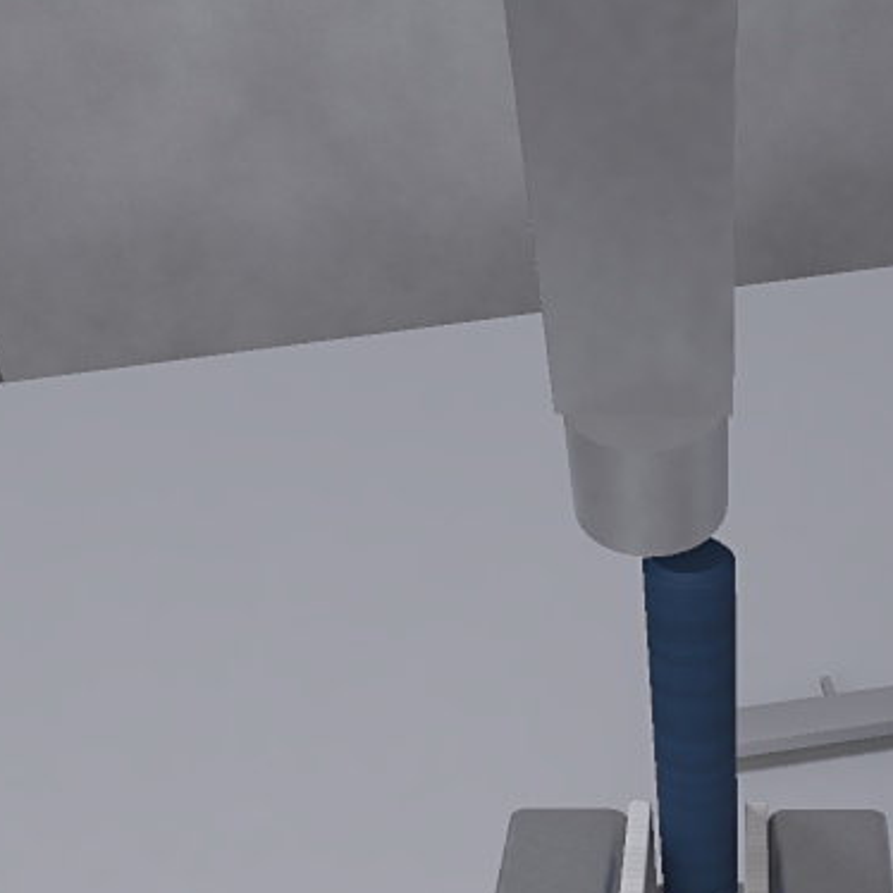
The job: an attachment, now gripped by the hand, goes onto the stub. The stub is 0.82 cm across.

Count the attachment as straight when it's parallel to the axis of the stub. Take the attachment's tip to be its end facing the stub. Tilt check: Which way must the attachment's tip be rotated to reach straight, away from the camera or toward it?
The tip must be rotated 11° toward the camera.
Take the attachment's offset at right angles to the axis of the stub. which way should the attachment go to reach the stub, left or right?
right
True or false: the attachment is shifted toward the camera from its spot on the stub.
False
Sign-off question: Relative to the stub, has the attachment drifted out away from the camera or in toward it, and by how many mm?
Out away from the camera, 1.3 mm
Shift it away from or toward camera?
Toward
